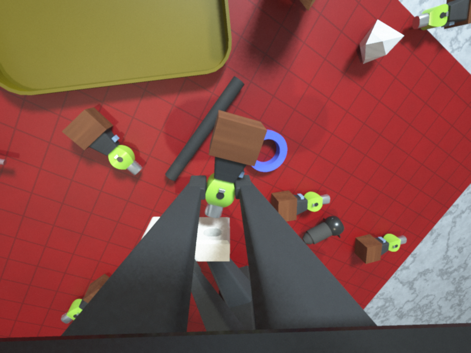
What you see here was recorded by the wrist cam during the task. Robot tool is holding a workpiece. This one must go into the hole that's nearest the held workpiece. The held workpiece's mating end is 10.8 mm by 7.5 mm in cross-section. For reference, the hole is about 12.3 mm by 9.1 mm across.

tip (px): (212, 214)
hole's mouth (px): (212, 231)
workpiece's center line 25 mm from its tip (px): (223, 180)
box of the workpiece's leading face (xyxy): [204, 210, 220, 218]
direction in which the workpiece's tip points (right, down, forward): [-0.27, 0.88, 0.39]
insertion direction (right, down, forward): [0.00, 0.91, 0.42]
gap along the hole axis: 16.1 mm
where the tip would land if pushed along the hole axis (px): (213, 234)
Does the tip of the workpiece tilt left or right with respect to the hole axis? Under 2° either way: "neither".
left
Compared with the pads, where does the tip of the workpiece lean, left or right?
left
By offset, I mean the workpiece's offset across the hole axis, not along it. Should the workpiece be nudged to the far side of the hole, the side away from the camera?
Yes
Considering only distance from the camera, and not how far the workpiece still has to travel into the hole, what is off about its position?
It is too close to the camera
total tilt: 16°
